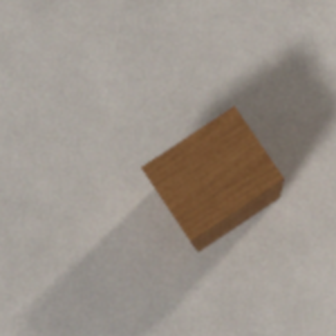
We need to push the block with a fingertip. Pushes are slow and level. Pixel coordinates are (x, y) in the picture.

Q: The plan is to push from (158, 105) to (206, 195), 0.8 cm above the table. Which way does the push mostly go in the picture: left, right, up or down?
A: down

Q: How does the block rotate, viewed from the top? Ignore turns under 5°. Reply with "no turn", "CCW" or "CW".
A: CCW
